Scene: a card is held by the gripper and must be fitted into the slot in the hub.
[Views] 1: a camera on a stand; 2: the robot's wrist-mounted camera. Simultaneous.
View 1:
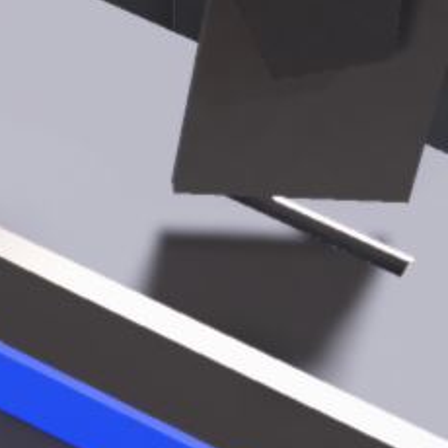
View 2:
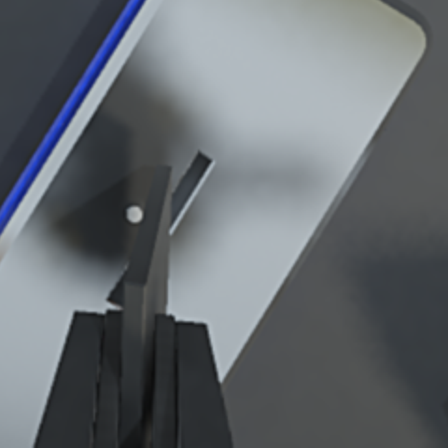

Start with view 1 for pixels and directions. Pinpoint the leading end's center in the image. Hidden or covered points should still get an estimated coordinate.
[289, 192]

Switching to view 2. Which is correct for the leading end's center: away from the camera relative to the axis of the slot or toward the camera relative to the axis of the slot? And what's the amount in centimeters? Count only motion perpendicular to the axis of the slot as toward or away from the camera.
away, 0.15 cm

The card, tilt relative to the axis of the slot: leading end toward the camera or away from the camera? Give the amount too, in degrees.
away, 1°

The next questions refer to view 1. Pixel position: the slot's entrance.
[296, 217]

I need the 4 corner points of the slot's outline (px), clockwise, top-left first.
[194, 160], [410, 259], [401, 275], [184, 175]

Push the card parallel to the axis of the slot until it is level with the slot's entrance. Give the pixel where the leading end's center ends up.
[282, 216]

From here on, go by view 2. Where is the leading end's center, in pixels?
[161, 254]

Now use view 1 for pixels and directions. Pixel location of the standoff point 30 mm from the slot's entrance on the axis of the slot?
[359, 17]

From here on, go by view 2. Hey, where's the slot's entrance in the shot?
[160, 230]

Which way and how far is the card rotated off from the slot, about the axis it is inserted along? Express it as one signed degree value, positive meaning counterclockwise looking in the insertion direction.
+30°

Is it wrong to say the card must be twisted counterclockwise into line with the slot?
Yes

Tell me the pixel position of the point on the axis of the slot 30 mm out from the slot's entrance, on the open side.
[175, 365]

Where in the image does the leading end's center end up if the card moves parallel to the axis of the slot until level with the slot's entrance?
[160, 241]

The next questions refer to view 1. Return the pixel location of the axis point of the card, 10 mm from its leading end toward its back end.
[307, 118]

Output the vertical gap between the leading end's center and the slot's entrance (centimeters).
0.39 cm

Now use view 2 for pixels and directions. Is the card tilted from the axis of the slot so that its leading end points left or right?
right

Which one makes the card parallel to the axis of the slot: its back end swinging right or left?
right

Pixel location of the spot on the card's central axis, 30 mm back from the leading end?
[132, 404]
